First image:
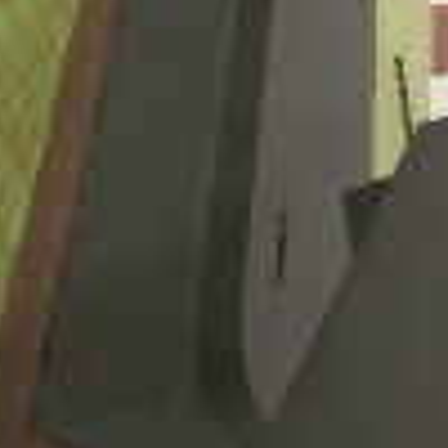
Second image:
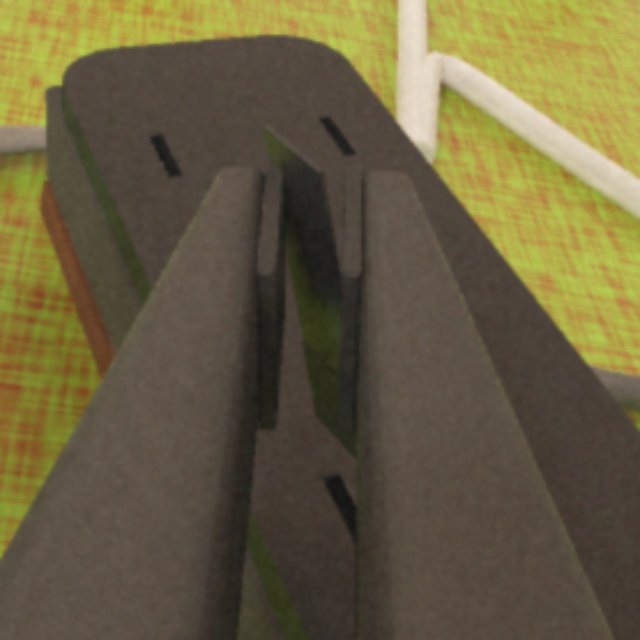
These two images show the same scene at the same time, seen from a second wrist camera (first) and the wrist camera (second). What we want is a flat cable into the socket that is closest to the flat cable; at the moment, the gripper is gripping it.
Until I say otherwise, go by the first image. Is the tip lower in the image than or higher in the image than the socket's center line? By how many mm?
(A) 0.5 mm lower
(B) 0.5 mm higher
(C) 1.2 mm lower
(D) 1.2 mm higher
D

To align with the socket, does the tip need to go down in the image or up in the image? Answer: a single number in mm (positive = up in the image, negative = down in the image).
-1.2

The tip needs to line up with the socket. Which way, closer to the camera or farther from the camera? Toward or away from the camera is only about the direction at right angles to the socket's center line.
farther

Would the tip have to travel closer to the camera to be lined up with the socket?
no

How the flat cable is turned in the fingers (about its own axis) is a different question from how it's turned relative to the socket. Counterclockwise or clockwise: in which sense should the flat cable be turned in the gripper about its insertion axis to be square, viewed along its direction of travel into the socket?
Clockwise

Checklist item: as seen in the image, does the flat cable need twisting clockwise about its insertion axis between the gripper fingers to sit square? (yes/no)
Yes

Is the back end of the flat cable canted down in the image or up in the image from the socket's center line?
up

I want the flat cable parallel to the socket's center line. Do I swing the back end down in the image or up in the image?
down

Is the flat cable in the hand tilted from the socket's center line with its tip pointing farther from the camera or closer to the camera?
farther

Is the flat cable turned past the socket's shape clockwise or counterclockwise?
counterclockwise

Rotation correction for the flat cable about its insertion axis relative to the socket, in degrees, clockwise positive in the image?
+9
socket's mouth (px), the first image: (282, 247)
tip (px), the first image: (348, 227)
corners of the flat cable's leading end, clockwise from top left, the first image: (342, 192), (344, 194), (354, 264), (351, 263)
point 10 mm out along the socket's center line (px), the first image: (356, 236)
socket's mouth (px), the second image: (350, 511)
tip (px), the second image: (344, 442)
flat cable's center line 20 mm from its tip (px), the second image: (315, 278)
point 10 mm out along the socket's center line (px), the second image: (361, 438)
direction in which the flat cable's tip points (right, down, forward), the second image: [0.12, 0.82, 0.56]
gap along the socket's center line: 9.4 mm
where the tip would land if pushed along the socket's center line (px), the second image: (334, 511)
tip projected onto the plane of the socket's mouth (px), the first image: (277, 239)
